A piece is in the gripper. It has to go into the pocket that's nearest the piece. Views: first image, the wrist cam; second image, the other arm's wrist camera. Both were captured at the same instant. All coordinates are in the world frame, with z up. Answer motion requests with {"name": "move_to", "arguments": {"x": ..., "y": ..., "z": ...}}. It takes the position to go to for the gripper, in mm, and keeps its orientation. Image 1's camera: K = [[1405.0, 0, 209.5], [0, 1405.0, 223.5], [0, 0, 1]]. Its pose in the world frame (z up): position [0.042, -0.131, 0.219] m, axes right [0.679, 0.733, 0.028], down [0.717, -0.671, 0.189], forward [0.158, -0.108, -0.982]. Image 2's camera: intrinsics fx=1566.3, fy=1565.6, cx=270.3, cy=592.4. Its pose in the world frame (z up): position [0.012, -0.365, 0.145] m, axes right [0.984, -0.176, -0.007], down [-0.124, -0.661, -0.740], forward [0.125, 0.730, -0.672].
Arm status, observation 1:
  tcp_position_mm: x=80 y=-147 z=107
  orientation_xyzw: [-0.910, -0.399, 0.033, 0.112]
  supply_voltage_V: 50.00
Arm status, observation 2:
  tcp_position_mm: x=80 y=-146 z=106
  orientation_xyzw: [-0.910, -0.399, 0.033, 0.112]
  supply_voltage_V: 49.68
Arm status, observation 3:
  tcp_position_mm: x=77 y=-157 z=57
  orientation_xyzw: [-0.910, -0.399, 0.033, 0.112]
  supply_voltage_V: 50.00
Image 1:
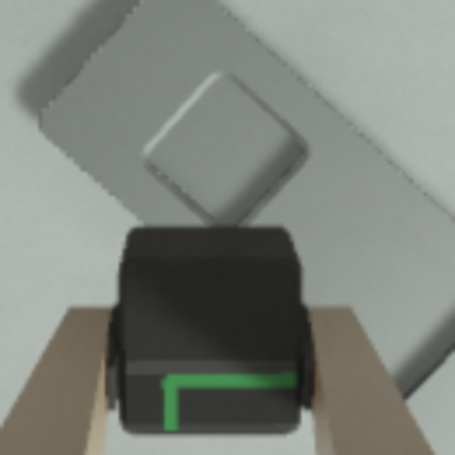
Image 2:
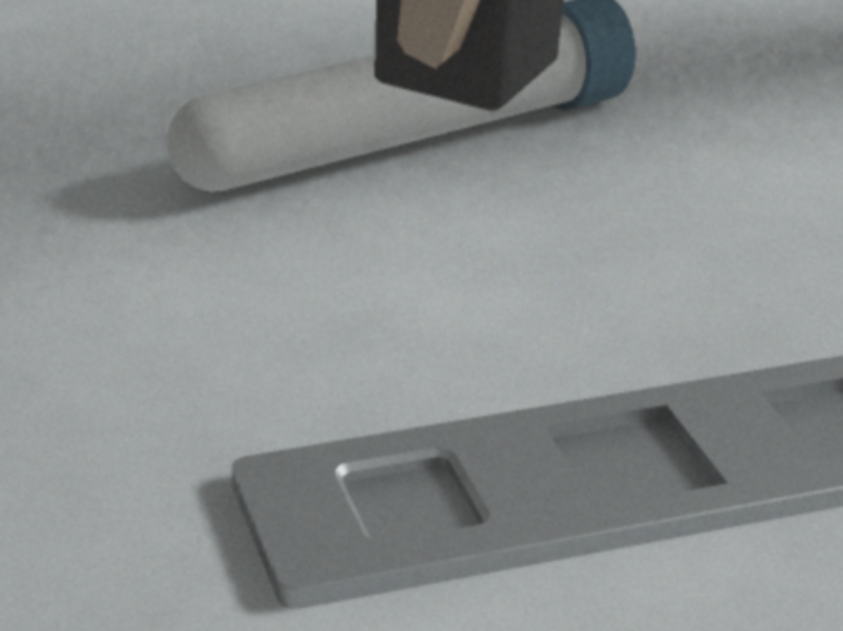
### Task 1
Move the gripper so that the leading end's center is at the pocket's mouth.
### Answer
{"name": "move_to", "arguments": {"x": 76, "y": -148, "z": -27}}
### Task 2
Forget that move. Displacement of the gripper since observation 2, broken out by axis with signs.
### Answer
x=-3 y=-11 z=-49
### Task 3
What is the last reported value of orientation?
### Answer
[-0.910, -0.399, 0.033, 0.112]
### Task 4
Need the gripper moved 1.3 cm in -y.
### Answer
{"name": "move_to", "arguments": {"x": 77, "y": -170, "z": 57}}
